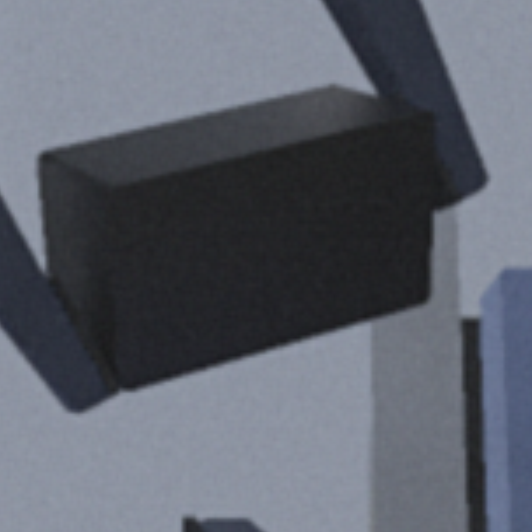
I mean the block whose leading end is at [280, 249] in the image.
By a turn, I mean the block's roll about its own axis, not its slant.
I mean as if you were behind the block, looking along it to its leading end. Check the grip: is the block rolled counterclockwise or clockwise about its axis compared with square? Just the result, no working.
Counterclockwise

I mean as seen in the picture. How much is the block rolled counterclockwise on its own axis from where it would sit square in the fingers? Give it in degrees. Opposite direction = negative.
-15

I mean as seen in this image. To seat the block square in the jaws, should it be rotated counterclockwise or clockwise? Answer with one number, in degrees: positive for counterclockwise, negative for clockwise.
15

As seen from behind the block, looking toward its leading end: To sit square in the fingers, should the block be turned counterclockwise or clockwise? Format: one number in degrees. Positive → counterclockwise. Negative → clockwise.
-15
